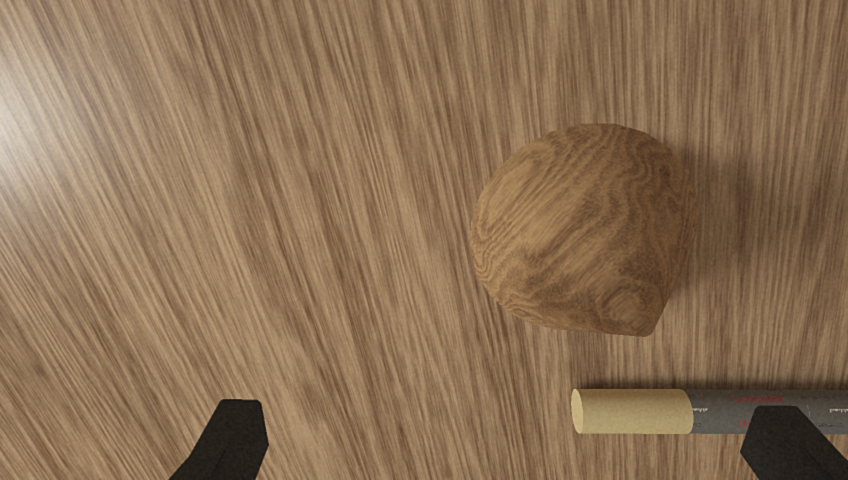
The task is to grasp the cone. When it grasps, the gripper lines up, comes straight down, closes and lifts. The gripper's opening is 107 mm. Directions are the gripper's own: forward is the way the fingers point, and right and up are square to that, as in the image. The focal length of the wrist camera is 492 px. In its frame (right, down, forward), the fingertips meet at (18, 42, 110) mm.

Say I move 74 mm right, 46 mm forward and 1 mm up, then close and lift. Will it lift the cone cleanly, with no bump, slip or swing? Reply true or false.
false

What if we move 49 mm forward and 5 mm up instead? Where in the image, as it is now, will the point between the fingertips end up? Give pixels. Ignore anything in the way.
(484, 294)

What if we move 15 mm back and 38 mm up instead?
(529, 320)

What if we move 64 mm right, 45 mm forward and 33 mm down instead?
(672, 401)
